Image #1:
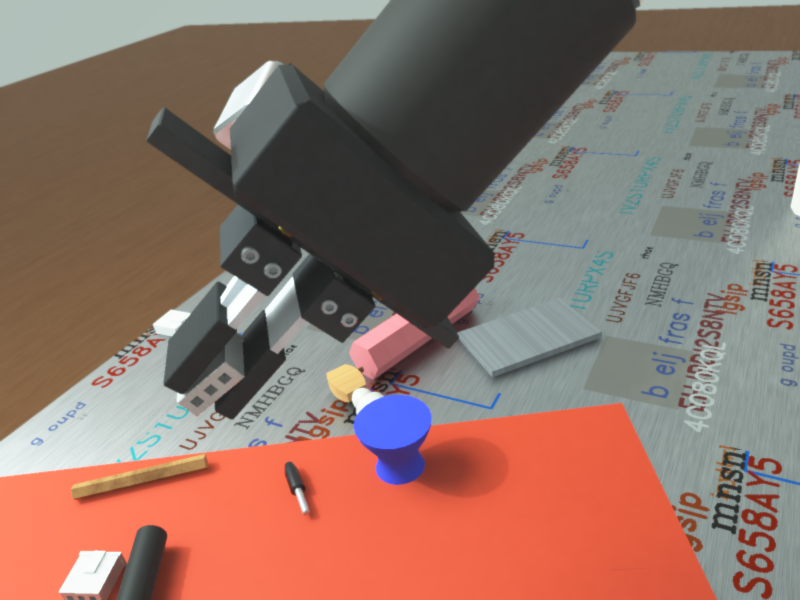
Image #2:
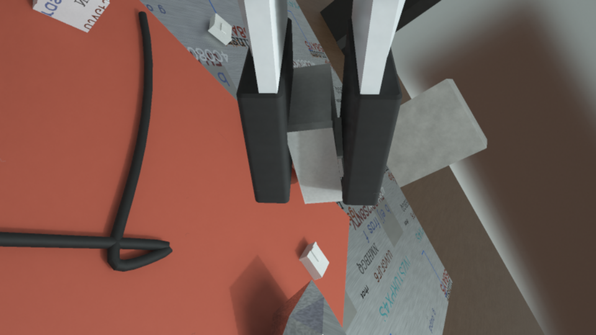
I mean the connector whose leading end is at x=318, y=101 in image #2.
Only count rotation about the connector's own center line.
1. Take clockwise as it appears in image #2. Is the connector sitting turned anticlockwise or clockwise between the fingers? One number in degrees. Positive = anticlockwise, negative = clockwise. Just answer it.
9.4

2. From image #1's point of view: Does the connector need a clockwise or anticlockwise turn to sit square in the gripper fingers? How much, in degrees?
9.4° anticlockwise

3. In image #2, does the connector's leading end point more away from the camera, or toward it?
Away

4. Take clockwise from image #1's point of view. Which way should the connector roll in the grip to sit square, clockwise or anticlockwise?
Anticlockwise
